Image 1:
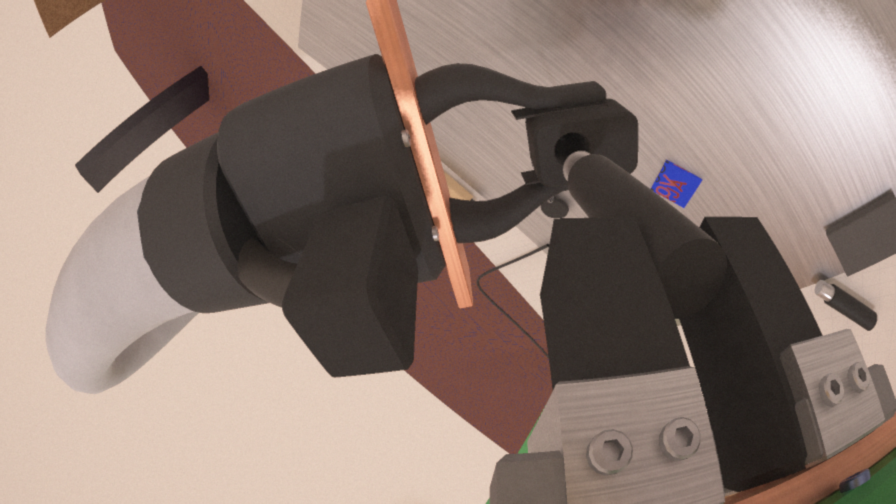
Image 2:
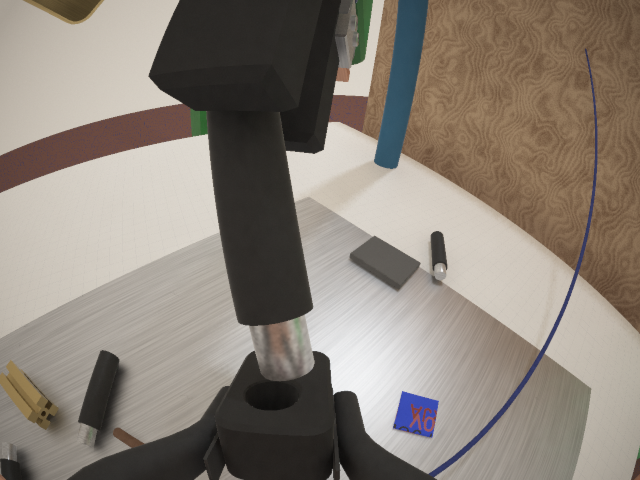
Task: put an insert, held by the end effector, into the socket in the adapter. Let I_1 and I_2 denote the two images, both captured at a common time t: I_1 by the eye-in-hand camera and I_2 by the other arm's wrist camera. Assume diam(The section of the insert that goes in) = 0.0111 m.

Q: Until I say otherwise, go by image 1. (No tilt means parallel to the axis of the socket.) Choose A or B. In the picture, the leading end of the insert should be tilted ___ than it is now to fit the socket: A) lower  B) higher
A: B

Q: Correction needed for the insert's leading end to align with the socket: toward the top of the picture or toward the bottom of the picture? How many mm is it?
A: 3 mm up

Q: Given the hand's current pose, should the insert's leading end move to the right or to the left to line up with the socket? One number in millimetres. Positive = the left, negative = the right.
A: 1

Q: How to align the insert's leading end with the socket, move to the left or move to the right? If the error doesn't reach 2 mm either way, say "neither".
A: neither
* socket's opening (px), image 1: (572, 150)
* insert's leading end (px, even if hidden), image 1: (580, 168)
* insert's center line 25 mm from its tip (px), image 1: (609, 196)
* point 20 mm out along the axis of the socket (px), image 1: (591, 179)
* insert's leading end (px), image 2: (287, 368)
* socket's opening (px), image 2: (271, 393)
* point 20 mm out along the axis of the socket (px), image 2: (266, 304)
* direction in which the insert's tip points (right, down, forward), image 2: [0.17, 0.98, 0.02]
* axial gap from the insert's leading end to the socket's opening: 6 mm
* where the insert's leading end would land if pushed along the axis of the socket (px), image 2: (289, 393)
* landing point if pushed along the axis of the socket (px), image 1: (574, 160)
